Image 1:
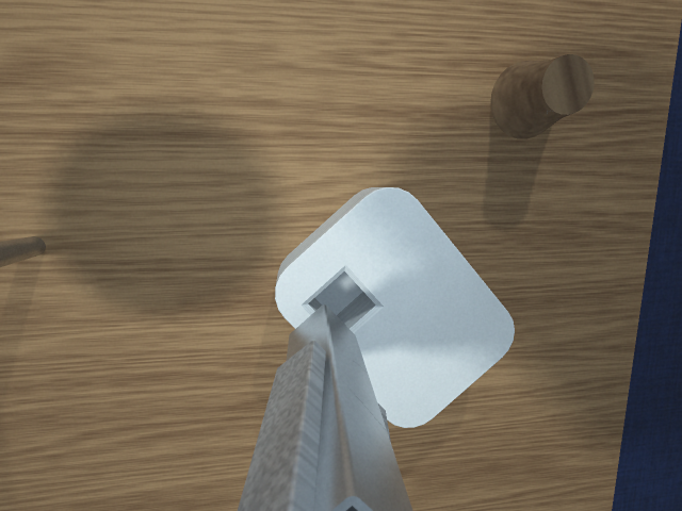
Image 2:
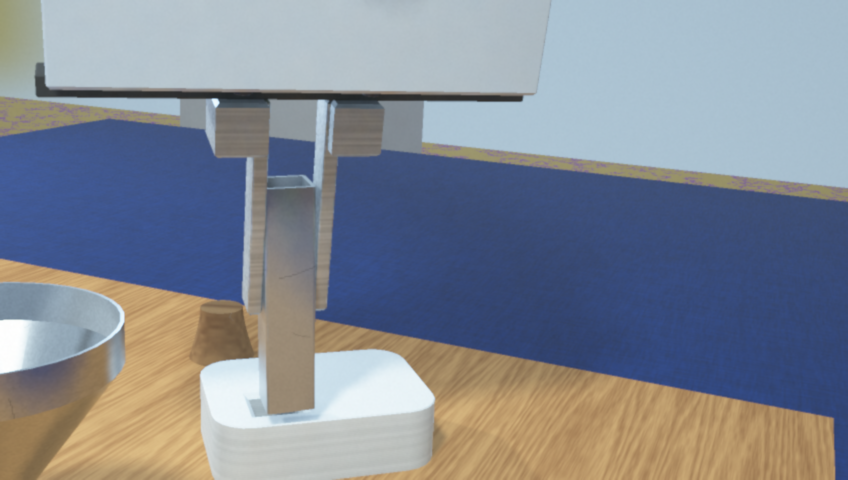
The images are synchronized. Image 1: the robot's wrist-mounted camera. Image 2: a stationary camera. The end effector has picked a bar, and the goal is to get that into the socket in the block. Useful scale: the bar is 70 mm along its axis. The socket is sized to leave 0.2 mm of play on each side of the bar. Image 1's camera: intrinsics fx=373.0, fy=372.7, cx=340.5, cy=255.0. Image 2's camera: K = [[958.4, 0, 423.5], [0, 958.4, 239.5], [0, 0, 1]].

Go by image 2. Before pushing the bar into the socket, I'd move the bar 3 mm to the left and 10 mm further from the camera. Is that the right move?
Yes. It's already straight, so go ahead.
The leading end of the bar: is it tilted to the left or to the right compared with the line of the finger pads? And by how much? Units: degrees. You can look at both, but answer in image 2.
1 deg right
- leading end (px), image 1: (322, 336)
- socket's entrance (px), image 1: (343, 306)
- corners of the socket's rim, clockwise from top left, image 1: (308, 305), (345, 272), (377, 306), (340, 338)
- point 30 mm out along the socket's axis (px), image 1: (360, 345)
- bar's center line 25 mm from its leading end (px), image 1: (327, 378)
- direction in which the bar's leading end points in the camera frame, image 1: [-0.09, -0.18, 0.98]
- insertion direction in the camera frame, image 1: [-0.13, -0.18, 0.98]
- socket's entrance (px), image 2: (276, 402)
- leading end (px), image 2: (286, 401)
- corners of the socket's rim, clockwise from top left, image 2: (248, 394), (295, 390), (304, 410), (256, 415)
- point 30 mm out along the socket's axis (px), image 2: (277, 314)
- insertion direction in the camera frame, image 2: [-0.05, 0.97, 0.26]
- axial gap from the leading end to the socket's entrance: 5 mm
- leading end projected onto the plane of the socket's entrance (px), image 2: (286, 415)
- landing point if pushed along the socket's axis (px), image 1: (321, 330)
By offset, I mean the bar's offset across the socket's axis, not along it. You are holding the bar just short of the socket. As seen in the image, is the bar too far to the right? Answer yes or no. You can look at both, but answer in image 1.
No
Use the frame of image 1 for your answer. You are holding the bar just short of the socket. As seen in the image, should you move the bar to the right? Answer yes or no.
Yes
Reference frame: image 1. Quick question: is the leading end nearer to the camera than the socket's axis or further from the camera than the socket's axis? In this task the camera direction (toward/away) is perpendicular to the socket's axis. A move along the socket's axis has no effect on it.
further
